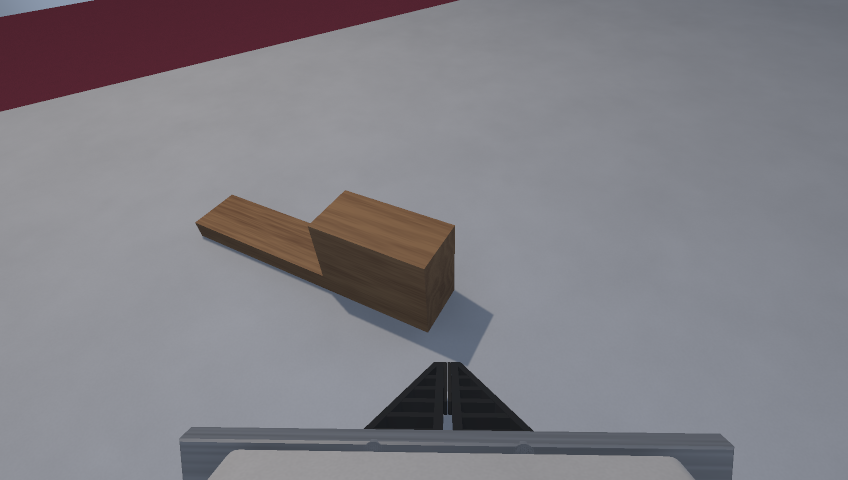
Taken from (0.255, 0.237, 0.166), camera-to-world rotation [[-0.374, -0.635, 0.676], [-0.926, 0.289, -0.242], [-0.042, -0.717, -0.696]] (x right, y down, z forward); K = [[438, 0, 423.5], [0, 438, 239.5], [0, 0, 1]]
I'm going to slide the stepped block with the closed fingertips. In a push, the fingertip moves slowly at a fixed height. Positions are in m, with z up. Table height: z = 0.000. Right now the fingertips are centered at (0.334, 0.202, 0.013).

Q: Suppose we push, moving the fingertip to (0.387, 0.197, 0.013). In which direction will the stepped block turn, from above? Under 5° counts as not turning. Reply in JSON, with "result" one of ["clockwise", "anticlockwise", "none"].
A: {"result": "anticlockwise"}

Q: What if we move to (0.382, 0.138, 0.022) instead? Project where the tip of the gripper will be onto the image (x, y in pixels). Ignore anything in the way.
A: (527, 229)

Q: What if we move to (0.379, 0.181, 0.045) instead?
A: (449, 221)

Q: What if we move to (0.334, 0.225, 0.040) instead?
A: (383, 352)

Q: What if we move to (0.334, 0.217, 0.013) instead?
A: (410, 382)

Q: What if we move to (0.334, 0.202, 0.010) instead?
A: (447, 373)

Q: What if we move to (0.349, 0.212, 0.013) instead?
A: (409, 346)
